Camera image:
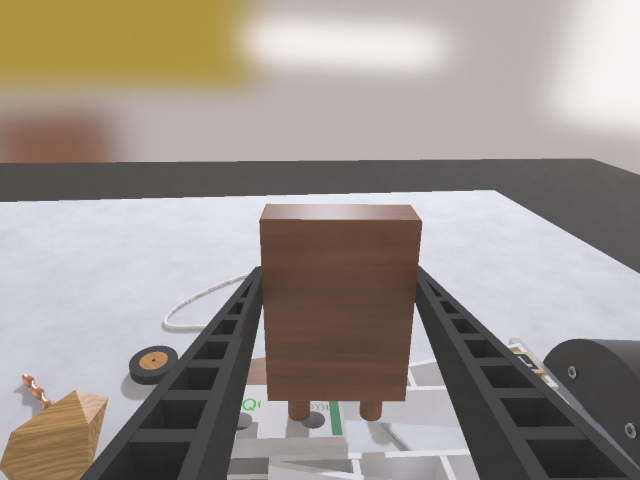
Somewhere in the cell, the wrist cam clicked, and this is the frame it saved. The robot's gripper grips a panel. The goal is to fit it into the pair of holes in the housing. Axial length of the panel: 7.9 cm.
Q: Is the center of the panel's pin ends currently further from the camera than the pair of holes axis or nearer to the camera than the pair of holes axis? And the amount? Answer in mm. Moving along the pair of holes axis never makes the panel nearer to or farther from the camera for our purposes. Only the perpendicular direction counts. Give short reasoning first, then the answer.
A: Tip at [334, 414], pair of holes at [276, 420]
Gap along the axis ≈ 0.5 mm
Pushed straight in, it lands at [334, 415]
Its miss has a component of 5.5 px further from the camera
Scale that way ≈ 1.93 px/mm
Offset = 5.5 / 1.93 = 2.8 mm
Answer: further, 2.8 mm
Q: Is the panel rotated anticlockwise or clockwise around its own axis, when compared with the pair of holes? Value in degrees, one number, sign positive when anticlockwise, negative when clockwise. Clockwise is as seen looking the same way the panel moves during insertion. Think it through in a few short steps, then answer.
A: Across its tip, its midline runs from [288, 414] to [381, 414]
Matched to the pair of holes, that would run from [288, 416] to [380, 412]
So it's rolled about 3° clockwise
Answer: -3
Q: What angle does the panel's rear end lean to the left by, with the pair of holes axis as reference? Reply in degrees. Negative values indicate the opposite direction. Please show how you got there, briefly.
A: Tip at [334, 414]
50 mm back along its center line: [337, 294]
If it were straight, that would be at [340, 291]
The difference has a component of 3.1 px to the left
At about 3.01 px/mm, that's 3.1 / 3.01 = 1.0 mm
Its rear end leans asin(1.0 / 50) = 1° that way, so its tip points to the right
Answer: 1
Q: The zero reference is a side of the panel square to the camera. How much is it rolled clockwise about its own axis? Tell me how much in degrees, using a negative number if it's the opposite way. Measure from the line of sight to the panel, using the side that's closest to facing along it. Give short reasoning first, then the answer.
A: Across its tip, its midline runs from [288, 414] to [381, 414]
Square to the camera, that would run from [288, 412] to [381, 416]
So it's rolled about 3° anticlockwise
Answer: -3
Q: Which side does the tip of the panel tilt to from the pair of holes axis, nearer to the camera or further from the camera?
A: further
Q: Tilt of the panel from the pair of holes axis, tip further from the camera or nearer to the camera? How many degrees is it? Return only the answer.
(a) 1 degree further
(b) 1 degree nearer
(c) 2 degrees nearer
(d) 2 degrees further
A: d
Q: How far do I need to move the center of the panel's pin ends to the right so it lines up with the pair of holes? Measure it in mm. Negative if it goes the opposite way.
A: -21.3
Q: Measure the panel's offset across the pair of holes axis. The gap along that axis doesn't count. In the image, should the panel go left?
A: Yes
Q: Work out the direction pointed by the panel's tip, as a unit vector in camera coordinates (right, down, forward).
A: [-0.01, 0.93, 0.36]
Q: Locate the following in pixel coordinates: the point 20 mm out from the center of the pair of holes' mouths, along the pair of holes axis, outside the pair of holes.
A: [276, 373]
